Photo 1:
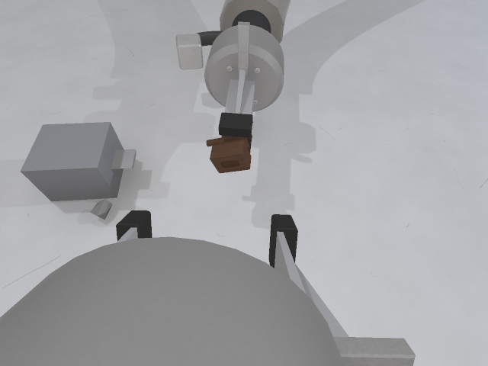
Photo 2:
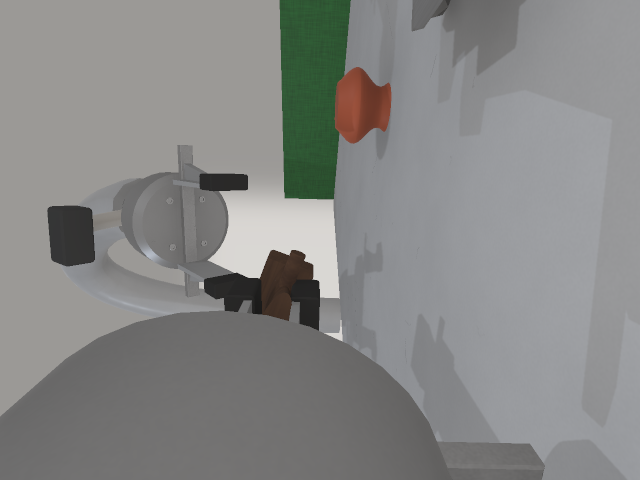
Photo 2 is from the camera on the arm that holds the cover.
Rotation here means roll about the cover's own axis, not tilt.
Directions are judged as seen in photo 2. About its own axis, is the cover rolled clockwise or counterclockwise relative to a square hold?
clockwise
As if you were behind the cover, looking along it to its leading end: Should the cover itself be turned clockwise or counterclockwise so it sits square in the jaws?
counterclockwise
